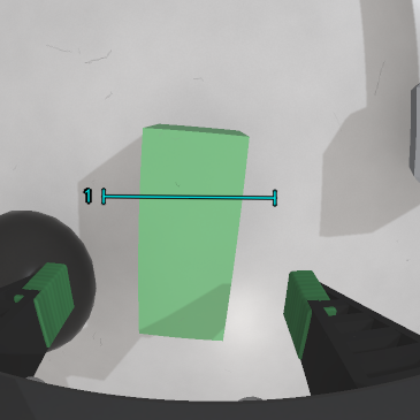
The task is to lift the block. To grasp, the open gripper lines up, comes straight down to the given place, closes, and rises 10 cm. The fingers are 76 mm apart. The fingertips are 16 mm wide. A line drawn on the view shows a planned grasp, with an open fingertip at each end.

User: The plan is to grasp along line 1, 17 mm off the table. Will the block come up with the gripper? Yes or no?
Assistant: Yes
